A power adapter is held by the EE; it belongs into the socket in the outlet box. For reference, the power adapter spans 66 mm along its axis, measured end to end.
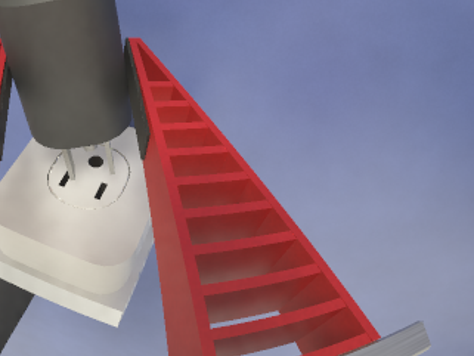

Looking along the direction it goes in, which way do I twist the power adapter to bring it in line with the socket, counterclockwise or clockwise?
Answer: Twist it 26° clockwise.
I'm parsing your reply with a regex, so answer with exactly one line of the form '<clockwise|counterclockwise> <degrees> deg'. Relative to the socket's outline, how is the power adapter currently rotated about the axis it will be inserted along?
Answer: counterclockwise 26 deg
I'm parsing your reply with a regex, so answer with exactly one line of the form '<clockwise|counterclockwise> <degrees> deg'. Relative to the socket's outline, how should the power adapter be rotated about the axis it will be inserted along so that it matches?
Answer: clockwise 26 deg
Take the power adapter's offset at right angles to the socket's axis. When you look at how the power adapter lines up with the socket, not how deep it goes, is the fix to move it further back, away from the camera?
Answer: No
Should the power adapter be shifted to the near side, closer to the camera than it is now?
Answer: Yes
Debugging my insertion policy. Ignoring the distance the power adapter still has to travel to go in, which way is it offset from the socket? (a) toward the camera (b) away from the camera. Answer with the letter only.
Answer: b
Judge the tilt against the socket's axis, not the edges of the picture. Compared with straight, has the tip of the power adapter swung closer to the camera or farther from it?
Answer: closer
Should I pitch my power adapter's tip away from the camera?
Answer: Yes.
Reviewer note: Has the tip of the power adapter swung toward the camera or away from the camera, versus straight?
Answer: The tip has swung 4° toward the camera.
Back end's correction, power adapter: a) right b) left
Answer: a
